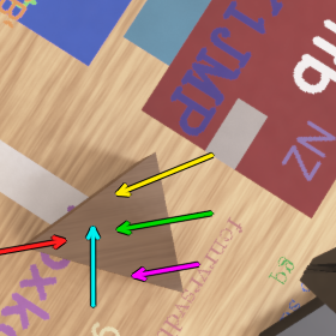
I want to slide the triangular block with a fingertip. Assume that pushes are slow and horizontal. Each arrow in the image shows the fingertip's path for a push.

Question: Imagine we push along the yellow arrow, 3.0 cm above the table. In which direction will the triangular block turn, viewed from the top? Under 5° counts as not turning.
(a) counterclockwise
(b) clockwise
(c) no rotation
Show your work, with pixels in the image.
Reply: The push goes from (211, 155) to (118, 193).
In the image, it goes mostly left.
The center of mass is at (113, 230).
The push's line passes above the center of mass.
Pushing left, above the center of mass, turns it counterclockwise.
Answer: a
